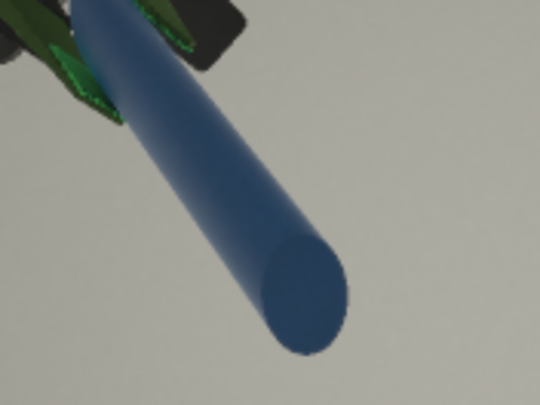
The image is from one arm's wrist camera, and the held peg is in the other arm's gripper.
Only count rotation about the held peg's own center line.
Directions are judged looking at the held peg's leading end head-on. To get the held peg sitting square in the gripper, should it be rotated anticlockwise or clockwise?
anticlockwise
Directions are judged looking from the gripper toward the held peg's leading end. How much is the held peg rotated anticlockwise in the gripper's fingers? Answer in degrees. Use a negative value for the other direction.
31
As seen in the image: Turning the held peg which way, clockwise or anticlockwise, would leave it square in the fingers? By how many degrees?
anticlockwise, 31 deg
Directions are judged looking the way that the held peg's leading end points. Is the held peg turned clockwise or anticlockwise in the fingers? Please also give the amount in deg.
anticlockwise, 31 deg
